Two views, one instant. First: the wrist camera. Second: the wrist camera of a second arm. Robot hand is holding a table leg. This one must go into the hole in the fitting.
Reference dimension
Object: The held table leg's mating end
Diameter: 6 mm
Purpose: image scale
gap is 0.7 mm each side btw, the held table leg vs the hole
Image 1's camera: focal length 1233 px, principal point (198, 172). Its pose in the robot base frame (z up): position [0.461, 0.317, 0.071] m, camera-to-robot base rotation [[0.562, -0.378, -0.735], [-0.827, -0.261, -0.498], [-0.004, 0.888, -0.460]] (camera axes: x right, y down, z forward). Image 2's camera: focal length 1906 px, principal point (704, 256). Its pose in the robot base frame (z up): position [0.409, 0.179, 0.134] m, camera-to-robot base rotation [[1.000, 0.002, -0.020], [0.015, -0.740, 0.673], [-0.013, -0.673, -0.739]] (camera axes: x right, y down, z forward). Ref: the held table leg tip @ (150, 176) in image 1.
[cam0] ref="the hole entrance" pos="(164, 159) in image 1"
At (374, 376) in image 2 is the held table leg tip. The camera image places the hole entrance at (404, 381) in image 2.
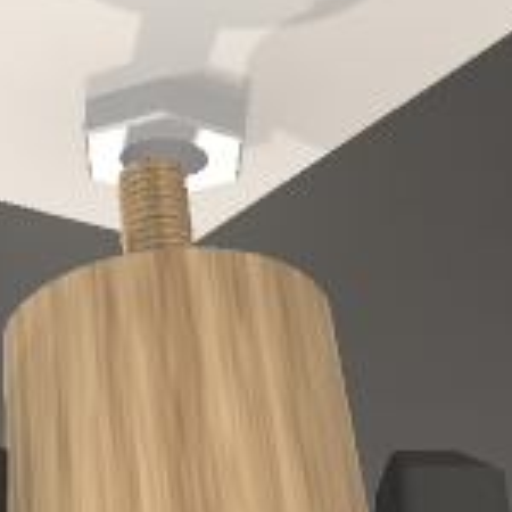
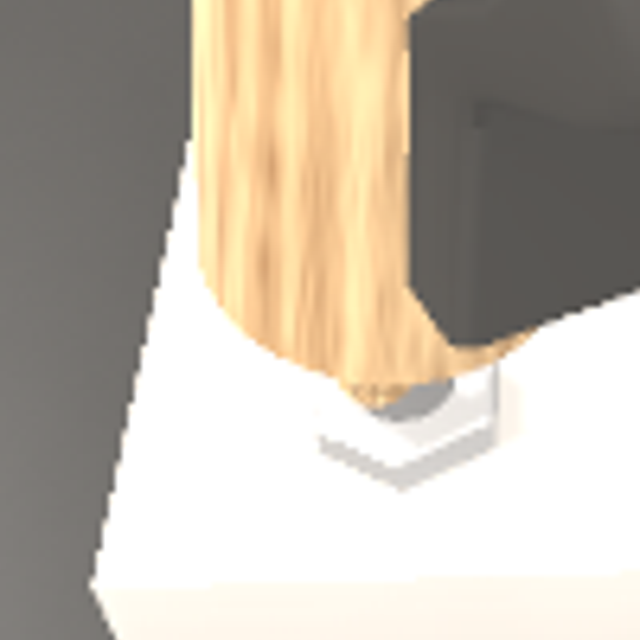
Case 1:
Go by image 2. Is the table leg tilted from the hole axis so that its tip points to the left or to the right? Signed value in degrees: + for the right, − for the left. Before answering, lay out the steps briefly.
Tip at (374, 376)
30 mm back along its center line: (399, 87)
If it were straight, that would be at (307, 79)
The difference has a component of 88.3 px to the right
At about 16.01 px/mm, that's 88.3 / 16.01 = 5.5 mm
Its tail end leans asin(5.5 / 30) = 11° that way, so its tip points to the left
Answer: -11
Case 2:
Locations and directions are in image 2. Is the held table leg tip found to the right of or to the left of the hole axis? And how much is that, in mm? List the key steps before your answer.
Tip at (374, 376), hole at (404, 381)
Gap along the axis ≈ 0.7 mm
Pushed straight in, it lands at (375, 382)
Its miss has a component of 28.8 px to the left
Scale that way ≈ 13.52 px/mm
Offset = 28.8 / 13.52 = 2.1 mm
Answer: Left, 2.1 mm
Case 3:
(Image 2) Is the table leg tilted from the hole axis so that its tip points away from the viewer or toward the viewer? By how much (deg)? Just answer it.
Away, 3°
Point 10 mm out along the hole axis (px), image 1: (162, 268)
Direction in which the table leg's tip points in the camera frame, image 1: [-0.11, -0.80, 0.59]
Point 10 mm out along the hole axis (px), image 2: (386, 293)
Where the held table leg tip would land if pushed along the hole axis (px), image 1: (151, 169)
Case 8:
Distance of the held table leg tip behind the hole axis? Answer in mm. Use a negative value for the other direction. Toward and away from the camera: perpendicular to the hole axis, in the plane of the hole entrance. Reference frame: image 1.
+1.9
